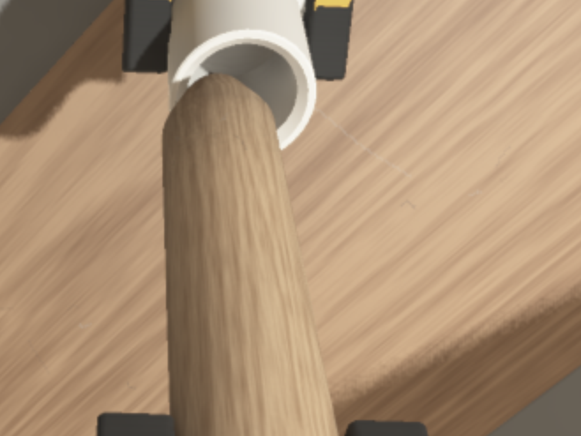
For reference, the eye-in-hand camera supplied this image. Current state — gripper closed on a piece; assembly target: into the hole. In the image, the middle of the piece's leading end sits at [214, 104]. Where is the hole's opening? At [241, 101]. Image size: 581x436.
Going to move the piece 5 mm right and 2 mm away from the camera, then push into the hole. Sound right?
Yes. It's already straight, so go ahead.

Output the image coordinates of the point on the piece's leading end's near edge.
[211, 73]

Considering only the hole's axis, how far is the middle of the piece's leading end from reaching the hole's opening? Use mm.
3 mm

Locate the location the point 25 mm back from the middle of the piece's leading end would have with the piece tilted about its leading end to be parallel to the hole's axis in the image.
[219, 176]

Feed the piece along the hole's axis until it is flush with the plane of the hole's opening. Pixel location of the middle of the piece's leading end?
[214, 96]

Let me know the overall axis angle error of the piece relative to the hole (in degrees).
2
